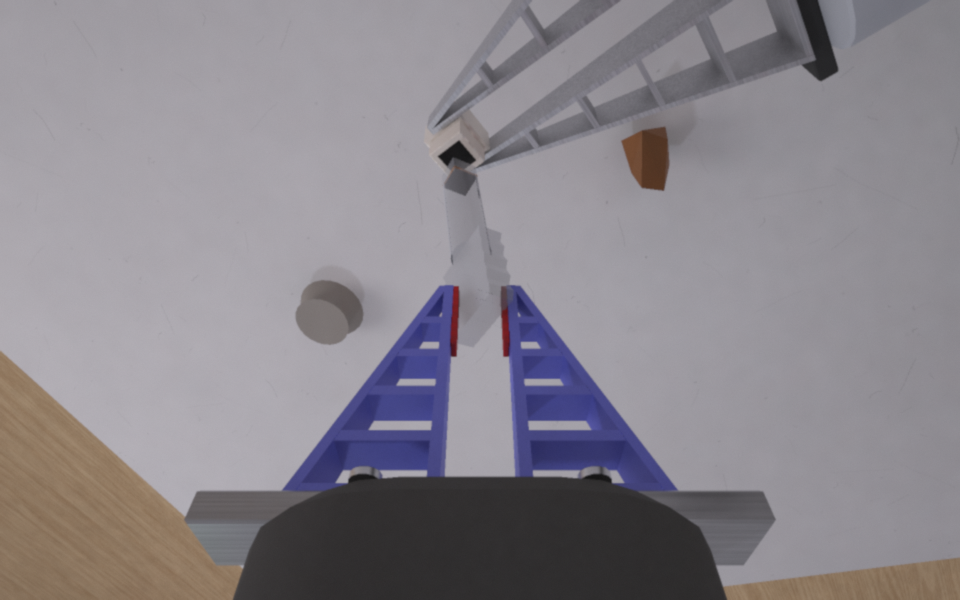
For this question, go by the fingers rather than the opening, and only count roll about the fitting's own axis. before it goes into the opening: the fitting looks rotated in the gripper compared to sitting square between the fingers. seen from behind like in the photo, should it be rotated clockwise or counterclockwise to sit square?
counterclockwise
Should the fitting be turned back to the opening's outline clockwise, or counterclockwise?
clockwise
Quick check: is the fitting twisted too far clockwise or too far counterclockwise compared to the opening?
counterclockwise
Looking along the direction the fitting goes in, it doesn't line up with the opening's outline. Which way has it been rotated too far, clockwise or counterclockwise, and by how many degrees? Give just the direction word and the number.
counterclockwise 23
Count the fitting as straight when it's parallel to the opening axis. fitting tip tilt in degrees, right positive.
-5
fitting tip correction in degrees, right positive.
5
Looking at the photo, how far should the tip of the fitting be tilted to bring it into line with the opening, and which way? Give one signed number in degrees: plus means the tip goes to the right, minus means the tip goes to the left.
5°
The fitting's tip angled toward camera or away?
toward
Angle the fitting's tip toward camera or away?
away
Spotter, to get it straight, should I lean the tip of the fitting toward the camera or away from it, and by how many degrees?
Away from the camera, 6°
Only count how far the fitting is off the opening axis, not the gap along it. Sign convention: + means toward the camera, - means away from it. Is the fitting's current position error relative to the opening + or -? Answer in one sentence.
The error is -.
